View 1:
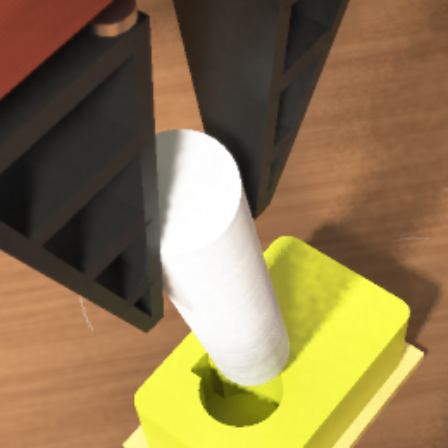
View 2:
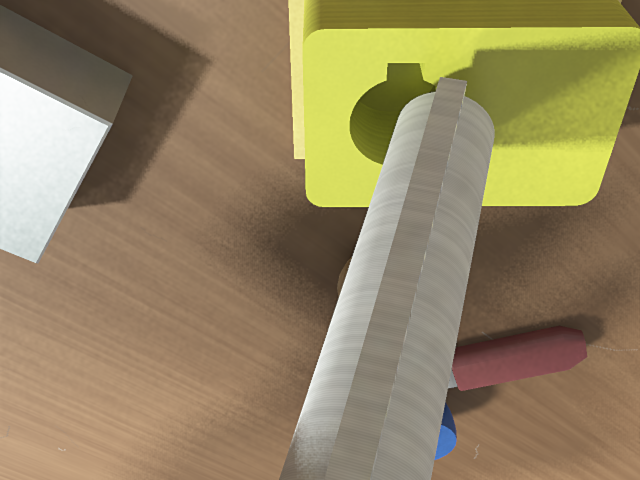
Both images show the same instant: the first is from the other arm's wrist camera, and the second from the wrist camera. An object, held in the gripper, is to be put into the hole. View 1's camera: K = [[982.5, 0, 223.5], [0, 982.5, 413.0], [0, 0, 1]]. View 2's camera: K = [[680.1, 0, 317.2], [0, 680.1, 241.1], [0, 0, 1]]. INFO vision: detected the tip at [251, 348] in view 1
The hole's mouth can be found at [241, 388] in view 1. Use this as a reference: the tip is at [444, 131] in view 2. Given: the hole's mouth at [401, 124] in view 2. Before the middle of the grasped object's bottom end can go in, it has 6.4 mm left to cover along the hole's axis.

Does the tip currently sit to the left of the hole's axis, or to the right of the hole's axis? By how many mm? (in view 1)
Right, 3 mm

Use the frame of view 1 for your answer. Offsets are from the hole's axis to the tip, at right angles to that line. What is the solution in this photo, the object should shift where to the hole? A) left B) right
A

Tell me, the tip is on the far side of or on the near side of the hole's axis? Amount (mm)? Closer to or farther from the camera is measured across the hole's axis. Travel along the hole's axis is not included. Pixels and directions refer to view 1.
Far side, 7 mm

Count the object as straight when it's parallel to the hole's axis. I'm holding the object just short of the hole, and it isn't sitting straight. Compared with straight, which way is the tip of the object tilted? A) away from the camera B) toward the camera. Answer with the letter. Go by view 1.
A

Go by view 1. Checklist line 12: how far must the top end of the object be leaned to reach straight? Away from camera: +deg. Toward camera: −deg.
17.3°

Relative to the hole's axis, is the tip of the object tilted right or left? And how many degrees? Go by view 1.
Right, 5.3°

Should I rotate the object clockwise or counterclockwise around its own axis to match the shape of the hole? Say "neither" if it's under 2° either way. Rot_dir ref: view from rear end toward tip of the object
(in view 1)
neither

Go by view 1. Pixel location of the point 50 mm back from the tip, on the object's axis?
[221, 287]

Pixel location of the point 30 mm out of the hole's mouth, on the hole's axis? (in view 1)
[233, 320]

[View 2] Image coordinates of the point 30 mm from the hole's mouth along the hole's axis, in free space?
[418, 225]

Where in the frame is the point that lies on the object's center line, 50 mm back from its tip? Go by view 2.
[385, 361]

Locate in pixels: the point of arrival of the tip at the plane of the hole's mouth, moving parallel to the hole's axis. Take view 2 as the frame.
[440, 113]

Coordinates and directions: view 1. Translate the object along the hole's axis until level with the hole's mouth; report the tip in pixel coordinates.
[252, 361]
